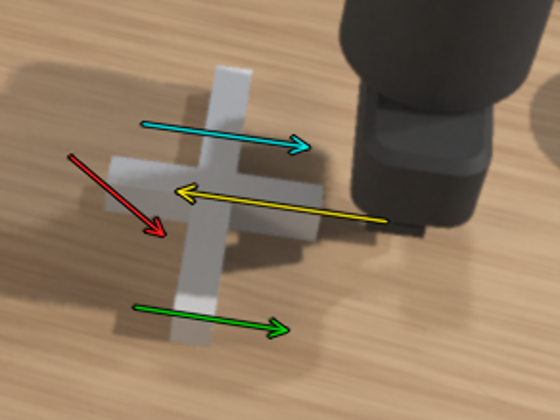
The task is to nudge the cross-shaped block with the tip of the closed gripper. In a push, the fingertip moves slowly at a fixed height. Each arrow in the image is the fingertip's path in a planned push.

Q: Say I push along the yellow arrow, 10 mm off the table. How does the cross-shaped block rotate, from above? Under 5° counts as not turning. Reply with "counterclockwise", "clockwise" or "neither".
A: neither
